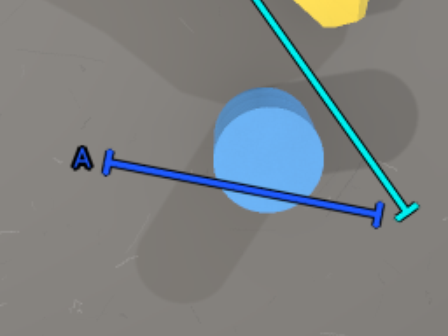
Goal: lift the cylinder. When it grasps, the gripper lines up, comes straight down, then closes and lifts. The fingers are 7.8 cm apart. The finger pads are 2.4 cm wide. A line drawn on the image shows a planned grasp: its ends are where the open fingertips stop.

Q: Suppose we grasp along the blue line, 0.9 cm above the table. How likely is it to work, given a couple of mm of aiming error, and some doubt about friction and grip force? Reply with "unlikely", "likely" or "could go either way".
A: likely
